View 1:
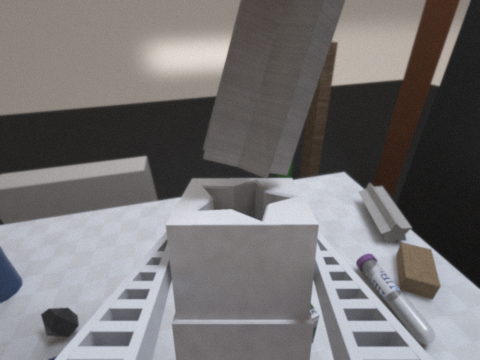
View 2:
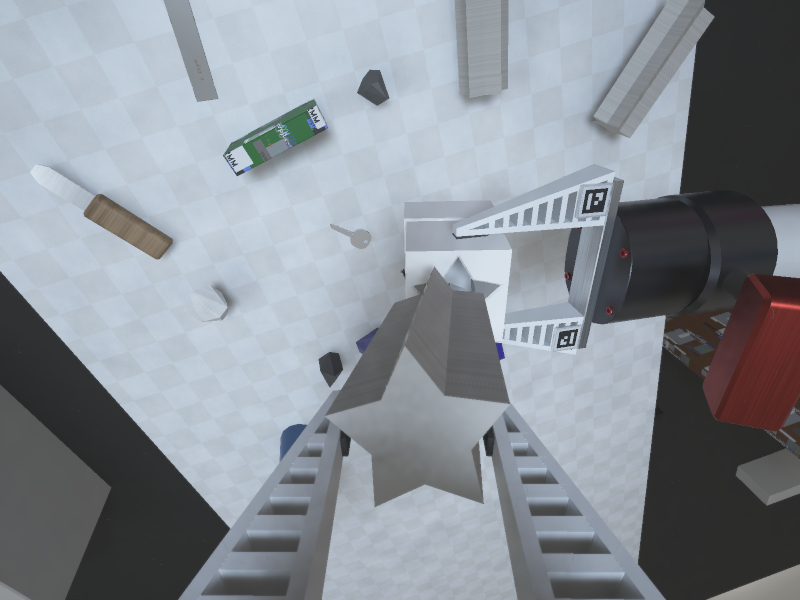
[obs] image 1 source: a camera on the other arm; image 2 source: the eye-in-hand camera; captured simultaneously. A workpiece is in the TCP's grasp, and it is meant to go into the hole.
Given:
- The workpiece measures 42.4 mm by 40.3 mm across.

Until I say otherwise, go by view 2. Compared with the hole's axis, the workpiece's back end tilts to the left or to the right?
Left
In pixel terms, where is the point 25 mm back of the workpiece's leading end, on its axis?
[437, 327]
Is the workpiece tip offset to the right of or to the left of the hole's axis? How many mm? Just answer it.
Left, 9 mm
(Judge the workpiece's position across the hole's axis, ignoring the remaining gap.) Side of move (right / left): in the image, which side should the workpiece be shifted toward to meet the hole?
Right
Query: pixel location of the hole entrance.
[456, 298]
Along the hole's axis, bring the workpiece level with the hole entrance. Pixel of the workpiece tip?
[438, 299]
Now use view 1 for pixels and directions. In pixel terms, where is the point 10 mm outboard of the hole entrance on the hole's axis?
[241, 174]
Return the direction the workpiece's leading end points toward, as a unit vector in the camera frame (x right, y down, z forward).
[-0.28, 0.94, 0.21]
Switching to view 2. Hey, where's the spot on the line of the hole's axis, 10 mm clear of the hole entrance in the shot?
[458, 309]
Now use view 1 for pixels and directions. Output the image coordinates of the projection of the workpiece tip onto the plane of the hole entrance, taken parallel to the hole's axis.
[242, 189]
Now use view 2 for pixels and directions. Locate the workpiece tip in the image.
[440, 311]
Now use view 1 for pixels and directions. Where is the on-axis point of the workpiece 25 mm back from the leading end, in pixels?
[257, 108]
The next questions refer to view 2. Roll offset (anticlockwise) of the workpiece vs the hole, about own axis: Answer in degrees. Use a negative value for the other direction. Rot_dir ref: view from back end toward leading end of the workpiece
8
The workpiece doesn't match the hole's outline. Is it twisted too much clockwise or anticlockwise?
anticlockwise
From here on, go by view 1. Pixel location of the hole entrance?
[242, 196]
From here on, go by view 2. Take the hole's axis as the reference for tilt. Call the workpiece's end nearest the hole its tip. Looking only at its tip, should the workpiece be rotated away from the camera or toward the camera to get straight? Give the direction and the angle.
Toward the camera, 17°
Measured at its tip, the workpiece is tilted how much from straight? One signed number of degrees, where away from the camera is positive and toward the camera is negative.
+17°
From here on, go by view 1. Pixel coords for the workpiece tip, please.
[241, 163]
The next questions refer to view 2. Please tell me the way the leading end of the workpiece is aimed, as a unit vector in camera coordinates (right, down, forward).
[0.14, -0.23, 0.96]
